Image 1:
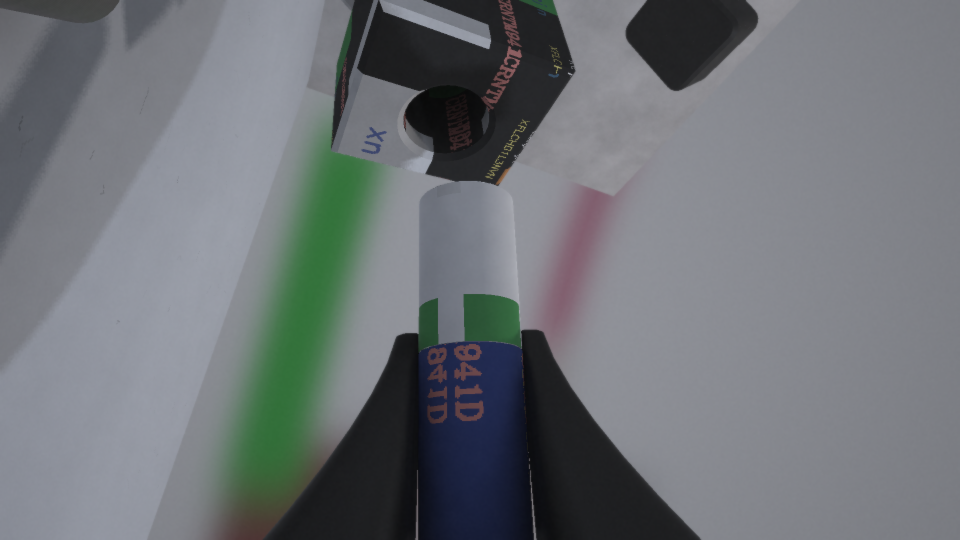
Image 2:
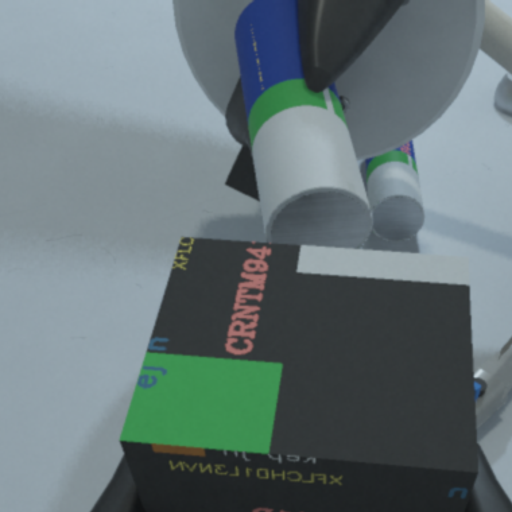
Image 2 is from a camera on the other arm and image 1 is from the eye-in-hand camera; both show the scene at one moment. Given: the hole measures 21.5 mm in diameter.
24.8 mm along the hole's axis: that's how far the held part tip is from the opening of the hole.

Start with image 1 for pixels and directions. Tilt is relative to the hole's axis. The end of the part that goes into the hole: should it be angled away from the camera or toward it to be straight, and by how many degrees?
Away from the camera, 14°
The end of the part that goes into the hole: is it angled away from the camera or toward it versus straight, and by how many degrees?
Toward the camera, 14°
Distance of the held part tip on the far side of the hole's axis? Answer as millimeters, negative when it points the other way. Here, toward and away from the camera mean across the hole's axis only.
1.3
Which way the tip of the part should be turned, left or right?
It should be turned to the left.
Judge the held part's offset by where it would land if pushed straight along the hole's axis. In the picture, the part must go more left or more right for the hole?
More left
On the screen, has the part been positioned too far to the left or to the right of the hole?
It has been positioned too far to the right.
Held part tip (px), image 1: (466, 203)
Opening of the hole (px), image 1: (446, 125)
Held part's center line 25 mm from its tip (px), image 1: (469, 309)
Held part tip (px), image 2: (319, 230)
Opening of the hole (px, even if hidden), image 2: (306, 337)
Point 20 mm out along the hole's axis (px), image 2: (316, 258)
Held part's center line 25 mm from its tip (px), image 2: (301, 148)
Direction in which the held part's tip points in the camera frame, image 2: [0.14, 0.80, -0.58]
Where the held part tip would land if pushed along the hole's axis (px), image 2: (306, 326)
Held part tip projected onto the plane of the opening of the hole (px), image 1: (457, 128)
